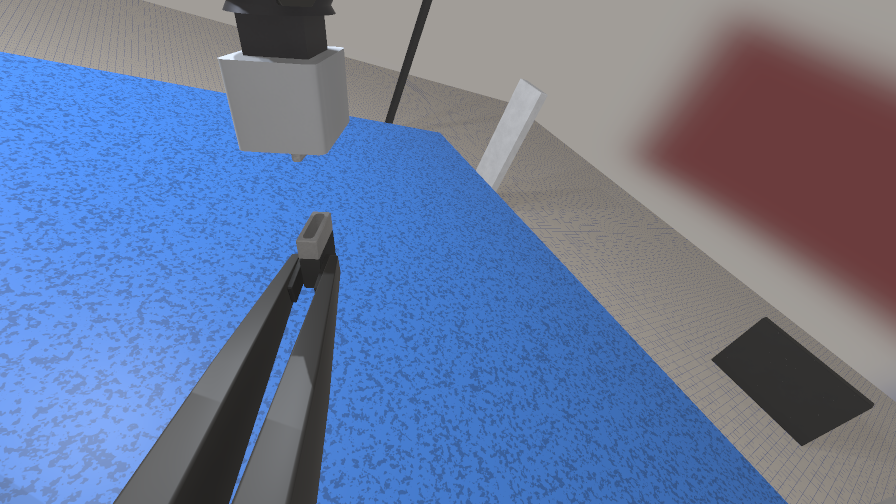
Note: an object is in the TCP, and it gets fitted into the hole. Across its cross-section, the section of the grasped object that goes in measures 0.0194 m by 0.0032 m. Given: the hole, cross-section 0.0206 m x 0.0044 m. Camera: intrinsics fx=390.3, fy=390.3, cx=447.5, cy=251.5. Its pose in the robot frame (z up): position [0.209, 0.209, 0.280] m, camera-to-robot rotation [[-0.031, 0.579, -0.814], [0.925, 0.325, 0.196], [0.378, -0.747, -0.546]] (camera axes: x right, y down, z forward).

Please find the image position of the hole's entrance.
x=314, y=225
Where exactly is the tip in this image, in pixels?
x=303, y=153
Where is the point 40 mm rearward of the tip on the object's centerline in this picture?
x=285, y=30
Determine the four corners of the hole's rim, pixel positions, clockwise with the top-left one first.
x=315, y=213, x=325, y=213, x=312, y=238, x=301, y=238
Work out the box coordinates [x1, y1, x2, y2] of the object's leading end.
[291, 144, 314, 162]
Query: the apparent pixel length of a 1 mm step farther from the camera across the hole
1.2
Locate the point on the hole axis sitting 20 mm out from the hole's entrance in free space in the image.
x=307, y=180
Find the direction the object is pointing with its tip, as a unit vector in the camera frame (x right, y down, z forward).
[-0.06, 0.83, 0.55]
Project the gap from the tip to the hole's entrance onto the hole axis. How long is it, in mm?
29.7 mm
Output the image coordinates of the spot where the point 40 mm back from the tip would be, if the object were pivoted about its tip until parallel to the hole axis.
x=285, y=30
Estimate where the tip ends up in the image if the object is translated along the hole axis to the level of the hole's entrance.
x=314, y=222
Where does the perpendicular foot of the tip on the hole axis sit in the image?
x=303, y=155
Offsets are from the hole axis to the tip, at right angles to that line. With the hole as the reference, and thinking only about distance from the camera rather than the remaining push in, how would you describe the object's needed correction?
Closer to the camera
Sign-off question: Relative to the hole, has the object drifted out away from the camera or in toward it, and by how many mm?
Out away from the camera, 2.4 mm
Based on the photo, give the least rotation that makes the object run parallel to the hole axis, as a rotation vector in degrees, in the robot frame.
[0, 0, 0]
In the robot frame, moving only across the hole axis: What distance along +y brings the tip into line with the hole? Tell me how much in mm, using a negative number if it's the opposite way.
0.6
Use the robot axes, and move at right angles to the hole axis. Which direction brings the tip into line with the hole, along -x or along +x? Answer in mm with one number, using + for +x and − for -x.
2.3
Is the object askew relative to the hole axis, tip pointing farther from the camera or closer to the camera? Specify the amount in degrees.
0 deg
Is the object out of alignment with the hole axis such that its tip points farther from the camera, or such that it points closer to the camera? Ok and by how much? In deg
0 deg
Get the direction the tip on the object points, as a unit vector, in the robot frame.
[0.03, 0.32, -0.95]
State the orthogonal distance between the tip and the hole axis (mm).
2.4 mm
